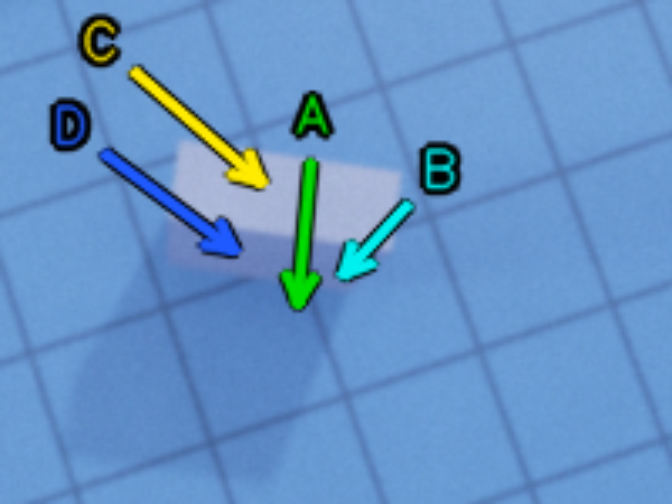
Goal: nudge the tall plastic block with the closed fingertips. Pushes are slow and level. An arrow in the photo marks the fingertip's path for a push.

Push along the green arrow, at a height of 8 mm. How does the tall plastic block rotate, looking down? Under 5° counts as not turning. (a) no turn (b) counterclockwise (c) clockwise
c
